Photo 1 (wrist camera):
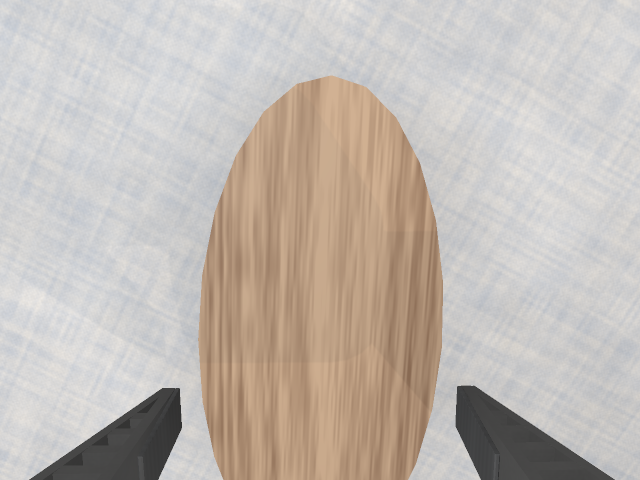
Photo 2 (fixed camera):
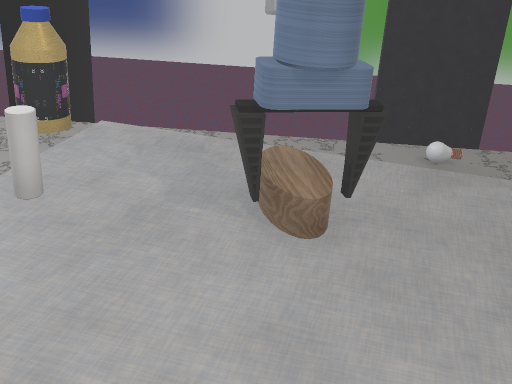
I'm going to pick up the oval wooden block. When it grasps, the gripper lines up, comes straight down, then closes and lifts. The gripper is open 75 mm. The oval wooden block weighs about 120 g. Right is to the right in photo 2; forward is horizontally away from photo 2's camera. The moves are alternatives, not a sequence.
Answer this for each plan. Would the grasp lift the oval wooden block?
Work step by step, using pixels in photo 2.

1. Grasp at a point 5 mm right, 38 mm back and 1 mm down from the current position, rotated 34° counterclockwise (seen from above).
Open fingertips: [278, 233] and [338, 205]
Their height above the table: 19 mm
Way in: clear.
The fingers overlap it by 16 mm from their tips.
They only catch its edge, so the first finger pushes it aside.
Answer: No.

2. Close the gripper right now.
Open fingertips: [257, 198] and [342, 195]
Their height above the table: 20 mm
Way in: clear.
The fingers overlap it by 15 mm from their tips.
Width at the pads: 54 mm
Once gripped, the pads press on it about 10° from head-on.
Weight: about 120 g
Center of mass: [293, 188], 24 mm horizontally from the middle of where it's gripped
The pads can hold that.
Answer: Yes.

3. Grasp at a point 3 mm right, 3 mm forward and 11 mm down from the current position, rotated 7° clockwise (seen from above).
Open fingertips: [258, 206] and [345, 207]
Their height above the table: 9 mm
Way in: clear.
The fingers overlap it by 26 mm from their tips.
Width at the pads: 55 mm
Once gripped, the pads press on it about 5° from head-on.
Weight: about 120 g
Center of mass: [293, 188], 21 mm horizontally from the middle of where it's gripped
The pads can hold that.
Answer: Yes.

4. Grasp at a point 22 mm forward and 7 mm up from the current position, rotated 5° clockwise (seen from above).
Open fingertips: [256, 179] and [341, 179]
Their height above the table: 27 mm
Way in: clear.
The fingers overlap it by 8 mm from their tips.
Width at the pads: 57 mm
Once gripped, the pads press on it head-on.
Weight: about 120 g
Center of mass: [293, 188], 3 mm horizontally from the middle of where it's gripped
The pads can hold that.
Answer: Yes.

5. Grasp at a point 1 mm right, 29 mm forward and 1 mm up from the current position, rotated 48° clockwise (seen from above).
Open fingertips: [265, 170] and [337, 193]
Their height above the table: 21 mm
Way in: a finger hits the oval wooden block at [261, 158].
Answer: No.

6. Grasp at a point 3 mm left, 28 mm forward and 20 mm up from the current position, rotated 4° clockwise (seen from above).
Open fingertips: [254, 162] and [338, 162]
Their height above the table: 40 mm
Way in: clear.
Between the pads: nothing. They close 5 mm short of it.
Answer: No.
